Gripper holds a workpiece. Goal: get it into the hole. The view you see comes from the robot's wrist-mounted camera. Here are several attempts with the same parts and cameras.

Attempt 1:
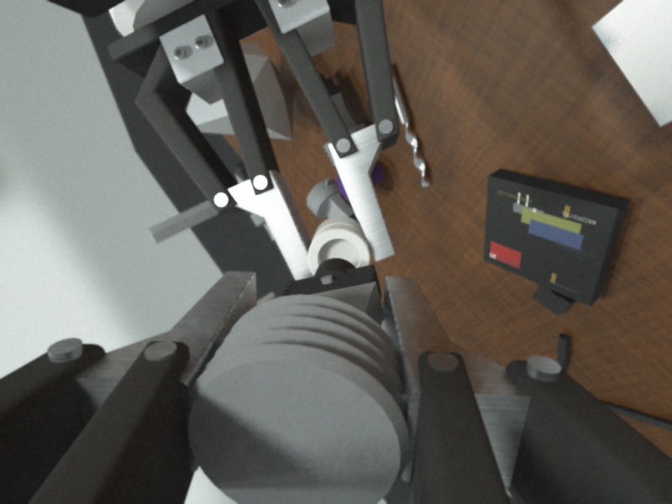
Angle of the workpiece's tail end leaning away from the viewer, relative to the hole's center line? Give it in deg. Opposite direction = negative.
5

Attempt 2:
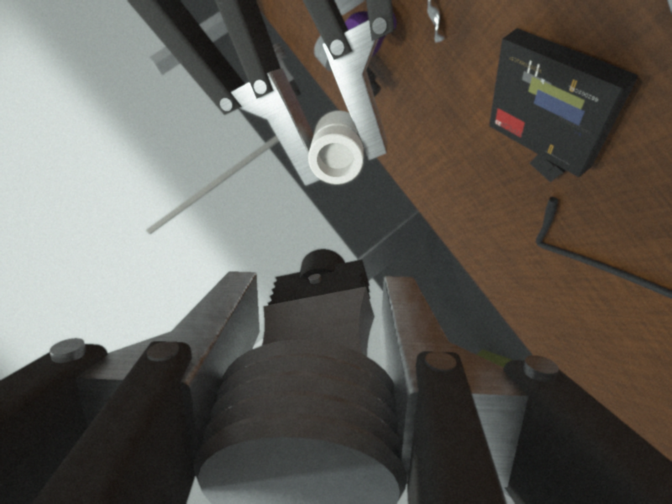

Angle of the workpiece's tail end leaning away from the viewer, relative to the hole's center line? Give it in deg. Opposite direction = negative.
-7
